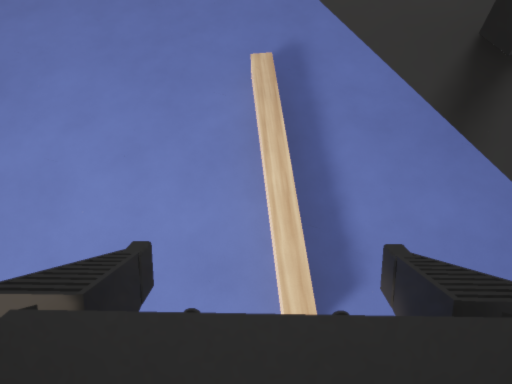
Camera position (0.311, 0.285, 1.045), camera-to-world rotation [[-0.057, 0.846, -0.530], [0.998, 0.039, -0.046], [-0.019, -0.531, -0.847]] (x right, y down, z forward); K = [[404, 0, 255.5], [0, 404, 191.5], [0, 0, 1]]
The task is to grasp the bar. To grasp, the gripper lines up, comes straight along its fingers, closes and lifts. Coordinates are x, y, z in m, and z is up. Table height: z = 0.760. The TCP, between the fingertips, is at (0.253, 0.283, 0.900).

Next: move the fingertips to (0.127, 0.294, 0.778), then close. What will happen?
It's held firmly, and lifts cleanly.
